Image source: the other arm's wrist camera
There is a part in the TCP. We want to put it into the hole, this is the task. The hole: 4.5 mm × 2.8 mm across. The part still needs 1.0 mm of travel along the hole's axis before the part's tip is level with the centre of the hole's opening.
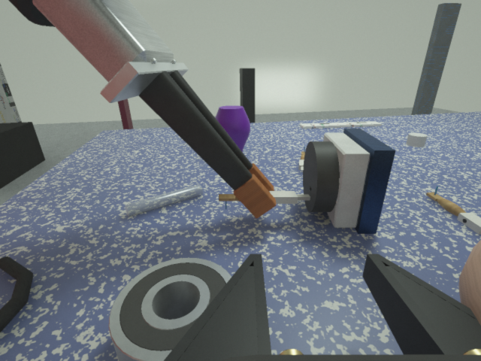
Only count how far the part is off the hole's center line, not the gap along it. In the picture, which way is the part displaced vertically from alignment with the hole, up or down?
Down

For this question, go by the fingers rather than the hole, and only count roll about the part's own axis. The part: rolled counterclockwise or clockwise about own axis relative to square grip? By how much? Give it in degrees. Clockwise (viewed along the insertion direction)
Hard to tell from this view: probably between 15.0 degrees clockwise and 59.0 degrees counterclockwise. A closer look or another angle would help.

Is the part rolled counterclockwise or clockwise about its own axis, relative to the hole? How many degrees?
Can't tell exactly from this view: probably between 25.0 degrees clockwise and 50.0 degrees counterclockwise. I'd look again from closer, or from another side.

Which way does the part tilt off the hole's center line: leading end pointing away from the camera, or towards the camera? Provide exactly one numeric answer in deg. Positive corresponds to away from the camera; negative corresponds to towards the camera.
8.2

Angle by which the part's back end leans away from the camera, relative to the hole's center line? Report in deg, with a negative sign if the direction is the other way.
-8.2

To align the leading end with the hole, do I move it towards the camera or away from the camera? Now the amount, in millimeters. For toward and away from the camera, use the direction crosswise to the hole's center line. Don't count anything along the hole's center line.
Can't tell exactly from this view: somewhere between 11.0 mm towards and 3.0 mm away. A closer look or another angle would help.
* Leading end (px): (309, 197)
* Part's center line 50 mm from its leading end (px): (235, 197)
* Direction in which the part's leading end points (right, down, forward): [0.99, 0.00, 0.10]
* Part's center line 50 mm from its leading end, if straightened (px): (235, 196)
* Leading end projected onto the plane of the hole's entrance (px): (310, 197)
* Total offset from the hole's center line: 5.4 mm
